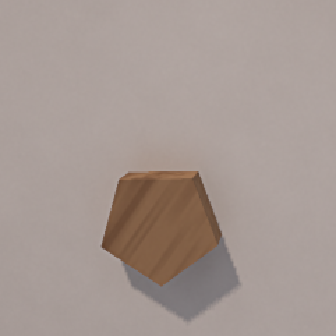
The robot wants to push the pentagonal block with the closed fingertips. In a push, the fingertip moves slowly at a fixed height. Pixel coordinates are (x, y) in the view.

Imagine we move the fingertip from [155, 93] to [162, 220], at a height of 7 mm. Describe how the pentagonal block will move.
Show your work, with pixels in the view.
In the view, it goes mostly down.
The center of mass is at [162, 222].
The push's line passes through the center of mass.
Pushing down, through the center of mass, slides it with almost no turn.
Answer: It slides along with almost no turn.
